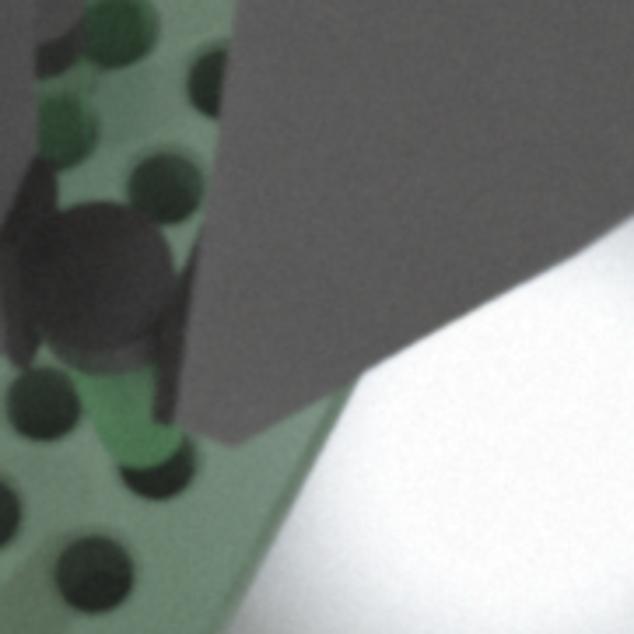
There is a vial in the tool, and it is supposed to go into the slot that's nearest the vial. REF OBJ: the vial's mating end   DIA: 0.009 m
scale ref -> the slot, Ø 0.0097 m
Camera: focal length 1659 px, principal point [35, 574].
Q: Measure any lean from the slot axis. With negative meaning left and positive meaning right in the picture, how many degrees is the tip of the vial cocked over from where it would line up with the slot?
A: 2°
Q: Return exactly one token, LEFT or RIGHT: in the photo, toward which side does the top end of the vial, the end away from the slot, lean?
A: LEFT
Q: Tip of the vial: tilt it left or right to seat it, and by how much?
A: Left by 2°
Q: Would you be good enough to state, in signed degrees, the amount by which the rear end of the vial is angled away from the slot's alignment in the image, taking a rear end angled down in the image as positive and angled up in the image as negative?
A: +6°
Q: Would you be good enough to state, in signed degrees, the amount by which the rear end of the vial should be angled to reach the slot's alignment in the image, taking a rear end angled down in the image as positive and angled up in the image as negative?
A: -6°
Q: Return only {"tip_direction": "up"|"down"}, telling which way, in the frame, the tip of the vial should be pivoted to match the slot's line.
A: {"tip_direction": "down"}
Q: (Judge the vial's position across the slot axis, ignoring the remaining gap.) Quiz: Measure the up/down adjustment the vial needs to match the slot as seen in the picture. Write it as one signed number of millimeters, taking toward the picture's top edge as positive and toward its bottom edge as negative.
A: +4.0 mm
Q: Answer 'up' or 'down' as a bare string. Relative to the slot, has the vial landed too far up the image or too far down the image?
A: down
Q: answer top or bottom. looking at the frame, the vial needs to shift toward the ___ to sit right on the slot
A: top
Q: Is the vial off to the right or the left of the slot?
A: It's off to the left.
